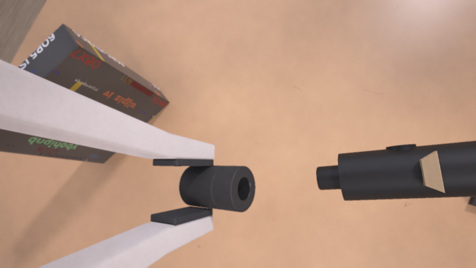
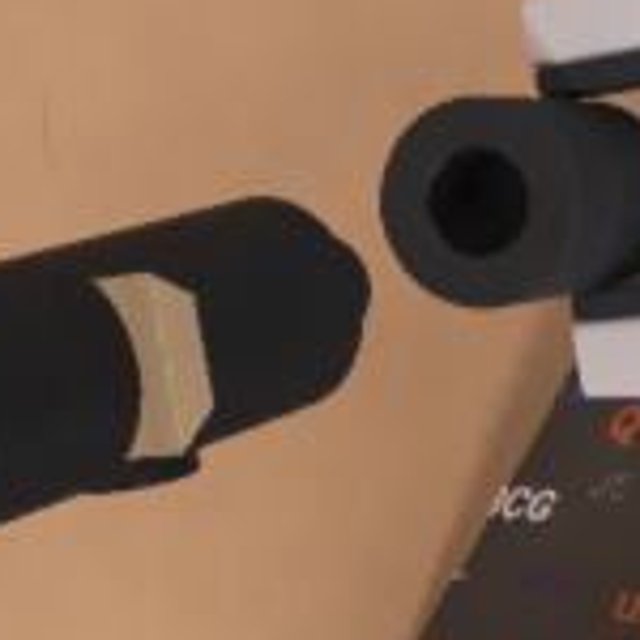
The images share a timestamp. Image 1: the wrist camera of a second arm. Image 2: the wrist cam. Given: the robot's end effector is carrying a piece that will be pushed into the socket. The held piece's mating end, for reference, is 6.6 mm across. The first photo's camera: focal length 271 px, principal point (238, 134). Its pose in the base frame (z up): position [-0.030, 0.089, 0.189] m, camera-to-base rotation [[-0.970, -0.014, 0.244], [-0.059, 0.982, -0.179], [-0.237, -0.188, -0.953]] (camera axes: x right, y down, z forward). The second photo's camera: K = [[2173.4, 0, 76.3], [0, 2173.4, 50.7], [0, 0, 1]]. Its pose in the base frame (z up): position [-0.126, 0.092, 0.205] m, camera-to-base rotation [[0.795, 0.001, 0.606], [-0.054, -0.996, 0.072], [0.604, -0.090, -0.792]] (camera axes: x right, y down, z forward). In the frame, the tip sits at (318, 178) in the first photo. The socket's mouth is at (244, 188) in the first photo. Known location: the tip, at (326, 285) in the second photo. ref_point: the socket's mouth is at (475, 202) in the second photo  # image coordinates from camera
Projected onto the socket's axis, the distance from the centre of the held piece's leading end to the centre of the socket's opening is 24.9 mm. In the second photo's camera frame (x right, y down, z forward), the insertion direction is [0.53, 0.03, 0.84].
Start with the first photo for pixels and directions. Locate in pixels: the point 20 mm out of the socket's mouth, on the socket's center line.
(301, 193)

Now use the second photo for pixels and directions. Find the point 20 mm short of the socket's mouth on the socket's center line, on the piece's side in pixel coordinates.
(355, 210)

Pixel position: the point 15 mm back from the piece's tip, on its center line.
(183, 331)

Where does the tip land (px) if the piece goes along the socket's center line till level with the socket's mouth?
(480, 264)

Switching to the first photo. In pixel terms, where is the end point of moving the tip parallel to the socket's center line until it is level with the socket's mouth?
(245, 175)

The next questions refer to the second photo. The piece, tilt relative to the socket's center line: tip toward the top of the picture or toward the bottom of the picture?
Up

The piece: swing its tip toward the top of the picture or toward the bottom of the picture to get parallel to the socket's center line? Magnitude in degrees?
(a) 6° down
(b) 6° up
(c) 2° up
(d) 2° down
a

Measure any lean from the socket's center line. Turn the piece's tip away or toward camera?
away

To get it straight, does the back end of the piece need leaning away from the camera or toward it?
Toward the camera

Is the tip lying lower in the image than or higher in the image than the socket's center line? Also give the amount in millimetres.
4.4 mm lower

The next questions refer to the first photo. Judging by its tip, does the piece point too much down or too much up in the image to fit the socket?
down

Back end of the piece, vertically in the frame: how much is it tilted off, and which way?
6°, up

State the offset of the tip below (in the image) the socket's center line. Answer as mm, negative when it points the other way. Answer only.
-4.4

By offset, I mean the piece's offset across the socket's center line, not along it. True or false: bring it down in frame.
True
